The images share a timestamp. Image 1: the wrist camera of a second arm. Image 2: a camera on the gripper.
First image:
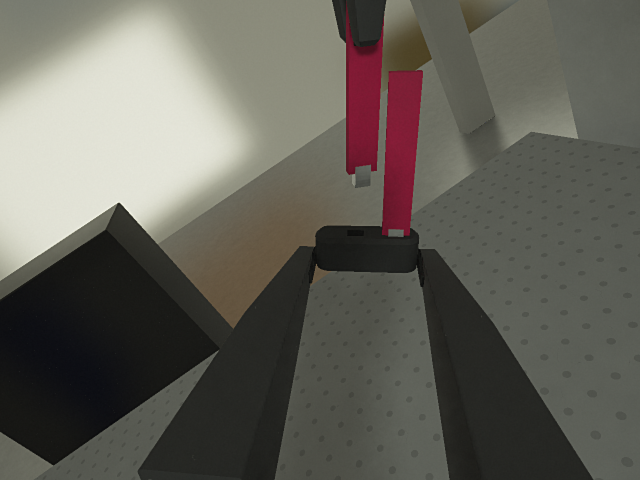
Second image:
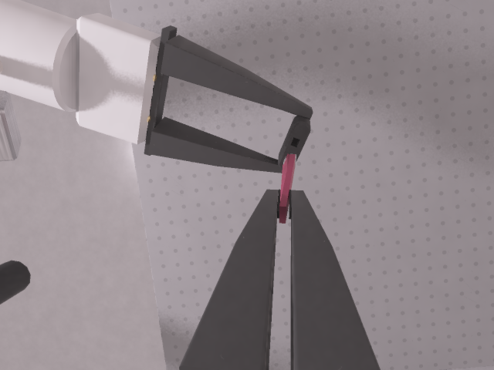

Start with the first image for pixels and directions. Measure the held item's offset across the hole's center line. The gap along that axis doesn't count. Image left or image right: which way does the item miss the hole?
Image right

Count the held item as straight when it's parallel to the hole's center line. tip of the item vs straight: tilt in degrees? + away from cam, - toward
+4°

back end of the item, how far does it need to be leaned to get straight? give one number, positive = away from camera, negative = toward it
+4°
